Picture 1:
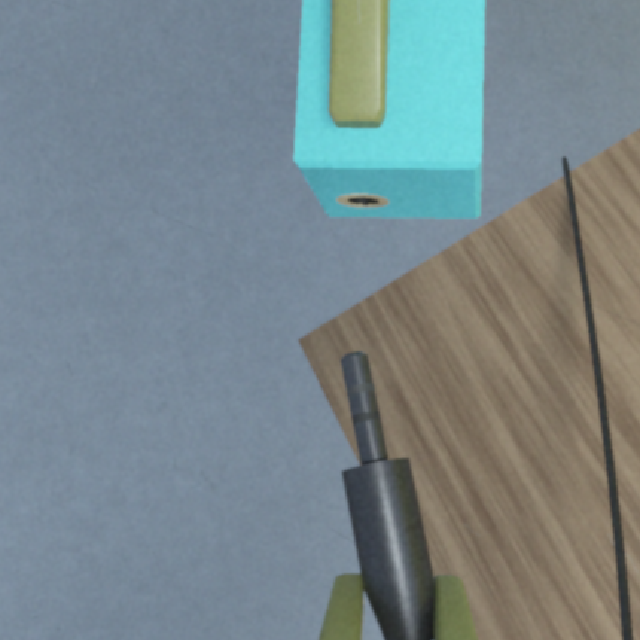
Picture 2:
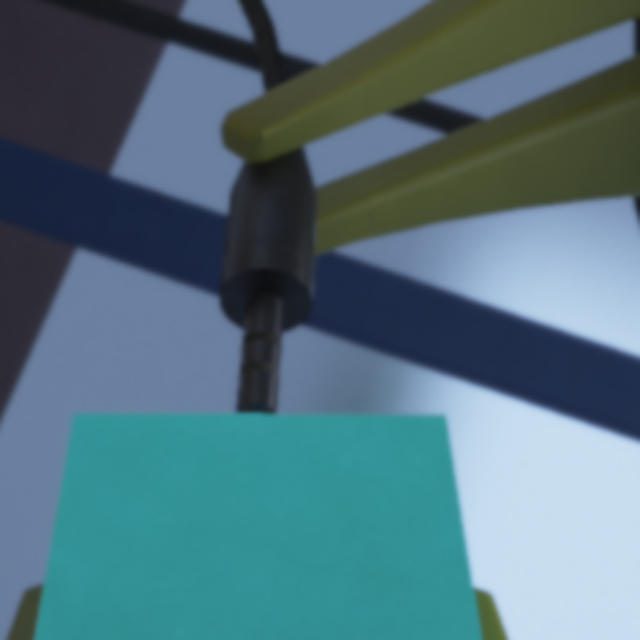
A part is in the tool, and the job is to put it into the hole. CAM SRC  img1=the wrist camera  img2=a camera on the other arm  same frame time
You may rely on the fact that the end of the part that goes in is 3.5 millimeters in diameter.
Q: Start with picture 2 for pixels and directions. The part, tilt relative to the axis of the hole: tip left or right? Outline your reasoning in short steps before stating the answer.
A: Tip at [255, 421]
30 mm back along its center line: [275, 184]
If it were straight, that would be at [257, 244]
The difference has a component of 15.6 px right
At about 10.17 px/mm, that's 15.6 / 10.17 = 1.5 mm
Its back end leans asin(1.5 / 30) = 3° that way, so its tip points left
Final answer: left
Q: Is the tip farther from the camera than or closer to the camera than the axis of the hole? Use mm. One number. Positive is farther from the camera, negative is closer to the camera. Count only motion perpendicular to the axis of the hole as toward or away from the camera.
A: 0.0
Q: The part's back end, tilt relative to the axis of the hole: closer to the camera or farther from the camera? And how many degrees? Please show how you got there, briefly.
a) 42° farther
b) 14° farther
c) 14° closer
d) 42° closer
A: Tip at [255, 421]
30 mm back along its center line: [275, 184]
If it were straight, that would be at [257, 244]
The difference has a component of 65.6 px closer to the camera
At about 8.97 px/mm, that's 65.6 / 8.97 = 7.3 mm
Its back end leans asin(7.3 / 30) = 14° that way, so its tip points farther from the camera
Final answer: c
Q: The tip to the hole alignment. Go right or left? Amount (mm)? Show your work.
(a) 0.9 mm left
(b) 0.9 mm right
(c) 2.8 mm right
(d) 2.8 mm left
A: Tip at [255, 421], hole at [216, 583]
Gap along the axis ≈ 20.5 mm
Pushed straight in, it lands at [253, 584]
Its miss has a component of 37.9 px right
Scale that way ≈ 13.63 px/mm
Offset = 37.9 / 13.63 = 2.8 mm
Final answer: d
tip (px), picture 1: [353, 353]
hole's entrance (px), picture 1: [362, 201]
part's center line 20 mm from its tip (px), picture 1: [385, 514]
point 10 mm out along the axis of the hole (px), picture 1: [359, 275]
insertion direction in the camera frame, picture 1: [0.04, -0.98, 0.18]
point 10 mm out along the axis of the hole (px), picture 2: [219, 498]
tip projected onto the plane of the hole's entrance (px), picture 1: [360, 195]
